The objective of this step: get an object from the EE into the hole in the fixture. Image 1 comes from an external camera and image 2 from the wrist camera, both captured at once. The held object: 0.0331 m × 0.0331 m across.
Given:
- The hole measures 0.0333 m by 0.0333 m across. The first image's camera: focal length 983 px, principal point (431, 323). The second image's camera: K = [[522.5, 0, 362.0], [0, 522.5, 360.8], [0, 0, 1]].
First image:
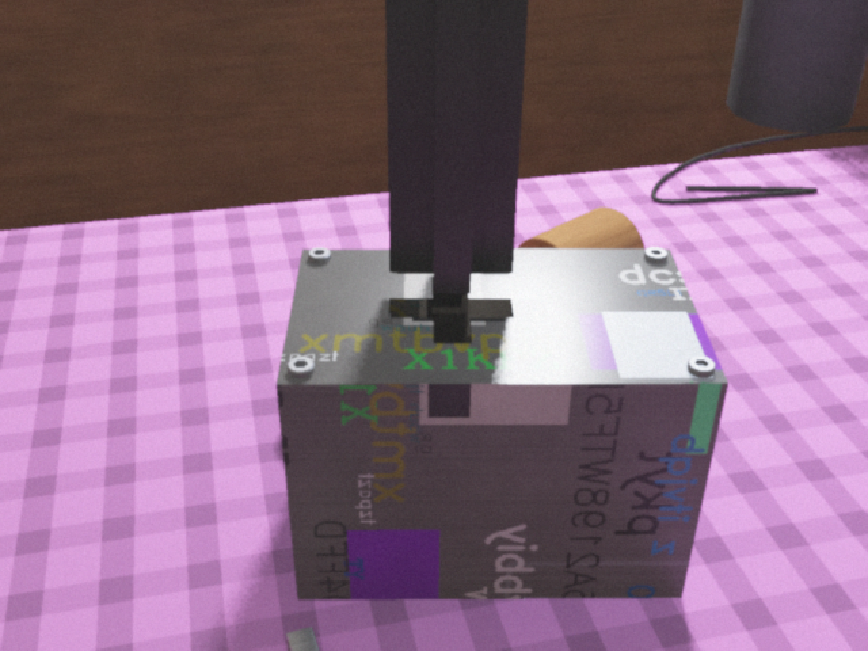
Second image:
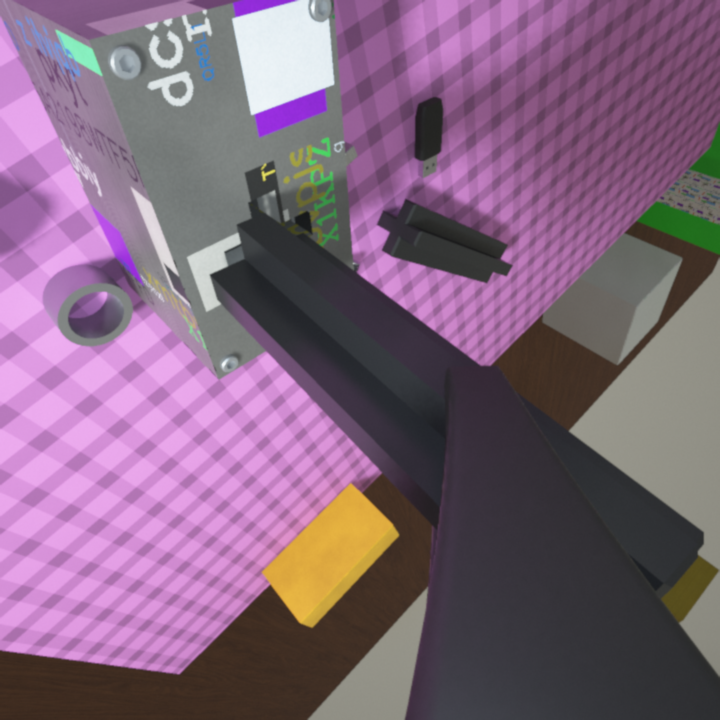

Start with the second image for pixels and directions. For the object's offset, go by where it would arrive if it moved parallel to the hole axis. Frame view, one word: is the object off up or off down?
down
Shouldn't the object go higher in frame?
Yes
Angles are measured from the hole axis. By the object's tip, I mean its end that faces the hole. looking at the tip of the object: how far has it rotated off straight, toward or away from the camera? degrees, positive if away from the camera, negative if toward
+1.9°
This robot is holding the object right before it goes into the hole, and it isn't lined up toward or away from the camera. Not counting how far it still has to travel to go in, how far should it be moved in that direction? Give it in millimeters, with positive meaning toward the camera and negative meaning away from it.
-5.4 mm
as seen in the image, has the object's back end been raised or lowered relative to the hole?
it's been lowered.
